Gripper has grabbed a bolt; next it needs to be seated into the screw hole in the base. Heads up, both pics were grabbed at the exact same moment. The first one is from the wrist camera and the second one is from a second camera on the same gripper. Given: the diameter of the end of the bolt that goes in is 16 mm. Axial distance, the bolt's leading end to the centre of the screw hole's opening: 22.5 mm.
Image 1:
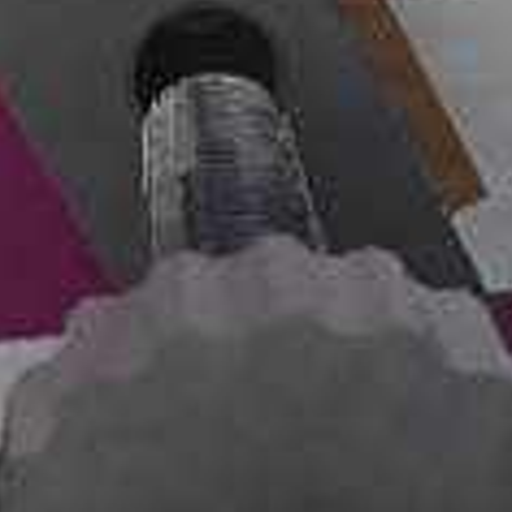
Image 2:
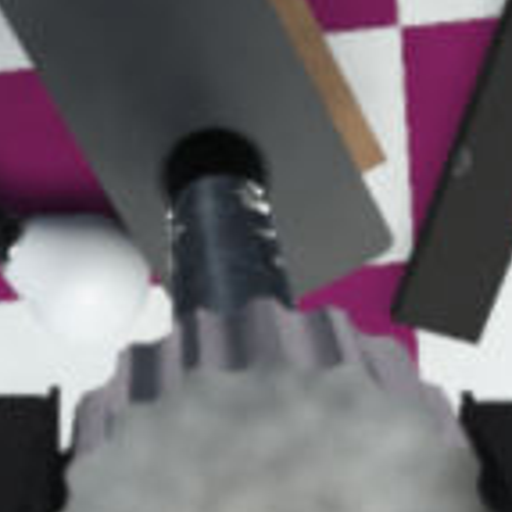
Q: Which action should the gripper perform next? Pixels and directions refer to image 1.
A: It's lined up and straight, so push it straight in.
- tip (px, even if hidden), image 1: [216, 140]
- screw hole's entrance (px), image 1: [206, 80]
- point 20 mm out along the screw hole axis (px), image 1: [215, 133]
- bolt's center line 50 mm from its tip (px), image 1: [248, 340]
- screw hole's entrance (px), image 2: [214, 178]
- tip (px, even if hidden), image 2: [220, 222]
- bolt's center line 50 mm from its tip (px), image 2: [242, 367]
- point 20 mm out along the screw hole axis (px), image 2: [220, 216]
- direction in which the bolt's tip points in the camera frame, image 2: [0.00, -0.28, 0.96]
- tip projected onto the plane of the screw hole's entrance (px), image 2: [214, 178]
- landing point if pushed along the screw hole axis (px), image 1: [206, 80]
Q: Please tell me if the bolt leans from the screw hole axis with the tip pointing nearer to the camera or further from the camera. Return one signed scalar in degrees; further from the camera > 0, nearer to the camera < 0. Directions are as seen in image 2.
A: 0
